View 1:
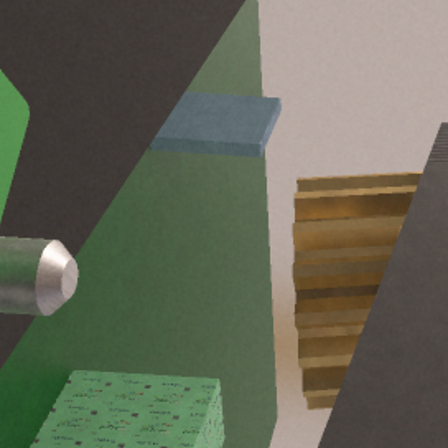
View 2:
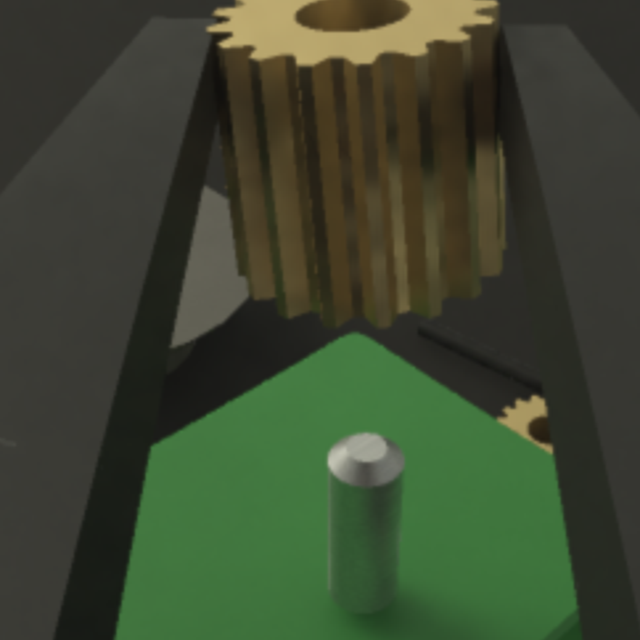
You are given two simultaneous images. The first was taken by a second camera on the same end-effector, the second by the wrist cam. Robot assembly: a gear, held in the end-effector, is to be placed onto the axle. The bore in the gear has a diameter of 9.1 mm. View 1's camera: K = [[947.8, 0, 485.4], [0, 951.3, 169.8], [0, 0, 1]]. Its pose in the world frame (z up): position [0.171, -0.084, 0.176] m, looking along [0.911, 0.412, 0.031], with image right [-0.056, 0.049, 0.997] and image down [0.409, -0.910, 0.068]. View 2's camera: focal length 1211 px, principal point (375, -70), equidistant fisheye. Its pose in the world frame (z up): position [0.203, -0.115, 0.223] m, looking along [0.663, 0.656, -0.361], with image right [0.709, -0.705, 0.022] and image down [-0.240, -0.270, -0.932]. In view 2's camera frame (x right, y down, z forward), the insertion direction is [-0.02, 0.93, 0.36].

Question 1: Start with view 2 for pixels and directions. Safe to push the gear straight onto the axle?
Not yet. Swing the gear's rear end 5 degrees right and 6 degrees to the near side, pivoting on its leading end. Then slide it straight on.
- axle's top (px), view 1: (70, 278)
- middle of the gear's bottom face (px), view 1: (305, 291)
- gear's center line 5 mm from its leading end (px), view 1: (356, 288)
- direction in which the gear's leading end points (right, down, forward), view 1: [-0.99, 0.05, -0.10]
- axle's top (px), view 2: (366, 447)
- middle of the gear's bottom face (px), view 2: (371, 254)
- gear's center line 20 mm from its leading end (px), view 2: (353, 32)
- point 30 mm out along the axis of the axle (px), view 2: (373, 187)
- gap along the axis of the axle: 22.9 mm
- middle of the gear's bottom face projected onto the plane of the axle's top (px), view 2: (366, 444)
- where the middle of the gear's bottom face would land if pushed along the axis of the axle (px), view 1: (71, 277)
